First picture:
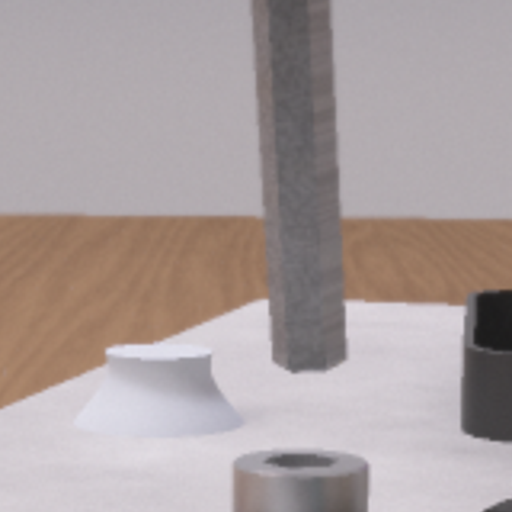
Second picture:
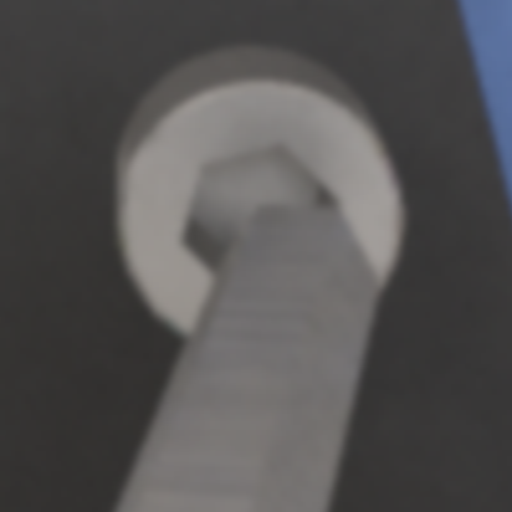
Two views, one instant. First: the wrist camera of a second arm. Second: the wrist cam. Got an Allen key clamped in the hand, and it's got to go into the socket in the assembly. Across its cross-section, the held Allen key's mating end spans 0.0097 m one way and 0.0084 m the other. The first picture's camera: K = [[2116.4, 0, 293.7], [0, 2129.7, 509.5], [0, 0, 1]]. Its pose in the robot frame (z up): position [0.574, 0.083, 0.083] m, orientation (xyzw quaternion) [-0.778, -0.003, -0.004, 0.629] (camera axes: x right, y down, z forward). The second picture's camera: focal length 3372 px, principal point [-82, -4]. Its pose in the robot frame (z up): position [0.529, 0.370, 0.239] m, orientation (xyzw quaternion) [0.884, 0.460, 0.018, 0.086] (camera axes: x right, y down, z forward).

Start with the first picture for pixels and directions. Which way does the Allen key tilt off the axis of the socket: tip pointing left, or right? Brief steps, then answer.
Tip at [309, 364]
30 mm back along its center line: [297, 129]
If it were straight, that would be at [312, 126]
The difference has a component of 15.1 px left
At about 8.02 px/mm, that's 15.1 / 8.02 = 1.9 mm
Its rear end leans asin(1.9 / 30) = 4° that way, so its tip points right
Answer: right

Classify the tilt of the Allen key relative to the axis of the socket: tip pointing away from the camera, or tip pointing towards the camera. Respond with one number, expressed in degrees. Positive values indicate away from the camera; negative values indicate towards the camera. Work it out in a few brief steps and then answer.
If it were straight, the Allen key would be seen about 82° from end-on
It's seen about 74° from end-on
Its rear end leans 82 - 74 = 8° towards the camera, so its tip points away from the camera
Answer: 8

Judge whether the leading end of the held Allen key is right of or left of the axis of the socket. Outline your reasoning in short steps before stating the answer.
Tip at [309, 364], socket at [300, 460]
Gap along the axis ≈ 12.3 mm
Pushed straight in, it lands at [308, 459]
Its miss has a component of 7.9 px right
Scale that way ≈ 7.72 px/mm
Offset = 7.9 / 7.72 = 1.0 mm
Answer: right

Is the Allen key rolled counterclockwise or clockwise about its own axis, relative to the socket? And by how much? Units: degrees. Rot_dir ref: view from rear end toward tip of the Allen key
16 deg clockwise

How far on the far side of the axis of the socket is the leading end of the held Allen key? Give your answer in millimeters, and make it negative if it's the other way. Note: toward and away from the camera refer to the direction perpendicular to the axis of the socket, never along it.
1.3

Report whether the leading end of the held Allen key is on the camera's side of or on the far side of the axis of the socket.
far side
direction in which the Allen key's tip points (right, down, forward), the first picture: [0.05, 0.94, 0.34]
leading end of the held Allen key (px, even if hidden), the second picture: [298, 272]
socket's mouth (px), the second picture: [260, 221]
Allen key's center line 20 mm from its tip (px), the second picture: [266, 373]
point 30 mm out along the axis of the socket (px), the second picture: [289, 351]
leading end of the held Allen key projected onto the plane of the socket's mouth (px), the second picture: [286, 223]
